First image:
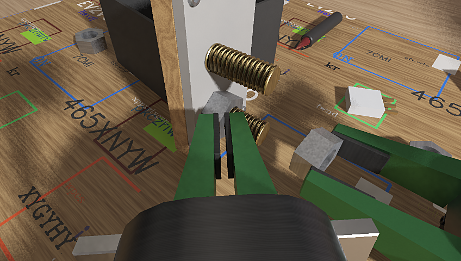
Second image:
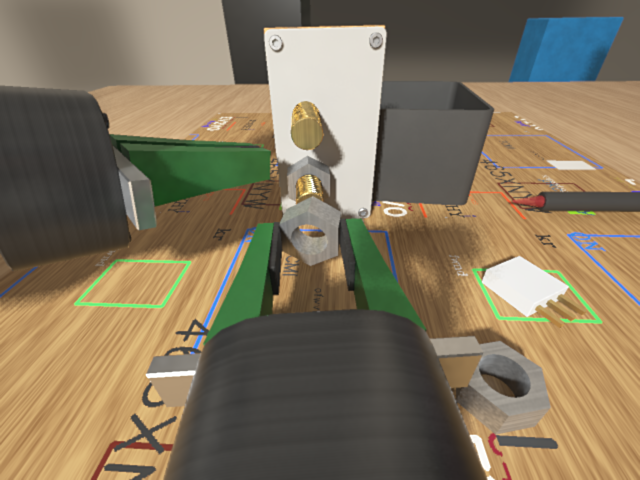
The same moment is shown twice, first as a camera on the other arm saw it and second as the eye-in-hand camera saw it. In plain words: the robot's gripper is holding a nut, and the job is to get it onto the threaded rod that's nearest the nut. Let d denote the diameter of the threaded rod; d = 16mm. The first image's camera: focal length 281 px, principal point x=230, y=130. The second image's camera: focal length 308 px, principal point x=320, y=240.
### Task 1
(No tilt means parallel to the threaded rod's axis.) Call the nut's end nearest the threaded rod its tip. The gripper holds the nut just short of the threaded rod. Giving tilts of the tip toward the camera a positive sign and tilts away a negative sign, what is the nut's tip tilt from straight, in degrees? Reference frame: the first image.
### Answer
-8°

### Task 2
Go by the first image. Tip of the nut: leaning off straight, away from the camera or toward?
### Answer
Away

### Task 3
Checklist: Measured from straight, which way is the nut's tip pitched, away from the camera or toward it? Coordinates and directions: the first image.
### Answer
The tip is pitched 8° away from the camera.

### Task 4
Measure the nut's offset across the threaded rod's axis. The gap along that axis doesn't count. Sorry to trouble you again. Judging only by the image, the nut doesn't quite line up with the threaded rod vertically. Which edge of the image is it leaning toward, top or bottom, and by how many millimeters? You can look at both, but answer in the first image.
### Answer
Top, 4 mm

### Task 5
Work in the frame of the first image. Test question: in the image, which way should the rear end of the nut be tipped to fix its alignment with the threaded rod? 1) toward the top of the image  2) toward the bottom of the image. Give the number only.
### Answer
1

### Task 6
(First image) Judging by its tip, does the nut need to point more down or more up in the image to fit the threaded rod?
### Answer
down

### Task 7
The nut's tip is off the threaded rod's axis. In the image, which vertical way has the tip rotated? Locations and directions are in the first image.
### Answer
Up

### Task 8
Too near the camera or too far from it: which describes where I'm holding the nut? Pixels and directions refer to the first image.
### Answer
Too near the camera.

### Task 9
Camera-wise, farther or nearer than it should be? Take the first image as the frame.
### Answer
Nearer
